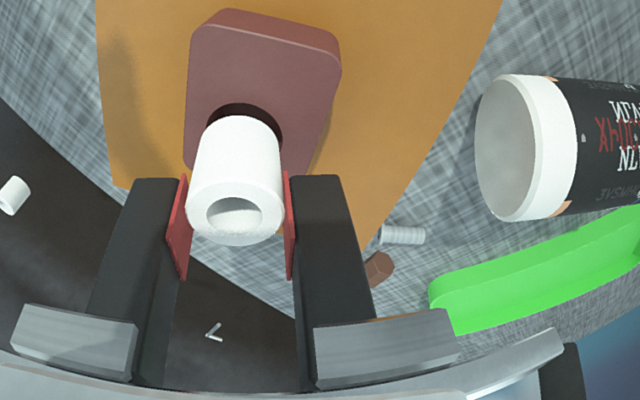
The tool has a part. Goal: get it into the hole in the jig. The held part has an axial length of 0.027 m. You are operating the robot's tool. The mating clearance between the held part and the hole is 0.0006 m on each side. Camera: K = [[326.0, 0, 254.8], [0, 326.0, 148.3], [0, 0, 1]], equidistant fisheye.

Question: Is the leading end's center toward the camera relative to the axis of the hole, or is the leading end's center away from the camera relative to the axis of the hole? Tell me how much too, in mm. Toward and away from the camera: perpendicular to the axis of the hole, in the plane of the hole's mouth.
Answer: Away, 0.2 mm
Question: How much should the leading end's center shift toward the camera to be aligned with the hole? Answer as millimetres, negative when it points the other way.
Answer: 0.2
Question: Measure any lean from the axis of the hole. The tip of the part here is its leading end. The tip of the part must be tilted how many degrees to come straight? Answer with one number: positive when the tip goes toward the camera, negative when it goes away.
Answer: +6°
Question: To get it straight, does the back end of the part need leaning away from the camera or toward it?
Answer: Away from the camera
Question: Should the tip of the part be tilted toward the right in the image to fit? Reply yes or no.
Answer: yes
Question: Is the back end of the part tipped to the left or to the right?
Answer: right
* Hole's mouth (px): [243, 137]
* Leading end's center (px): [239, 150]
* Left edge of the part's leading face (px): [200, 139]
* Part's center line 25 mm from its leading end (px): [234, 212]
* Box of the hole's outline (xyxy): [205, 102, 282, 167]
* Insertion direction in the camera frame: [0.19, -0.60, 0.78]
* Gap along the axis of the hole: 6.4 mm
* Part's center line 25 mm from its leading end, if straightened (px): [215, 213]
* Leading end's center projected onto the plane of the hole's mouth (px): [243, 137]
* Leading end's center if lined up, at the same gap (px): [238, 149]
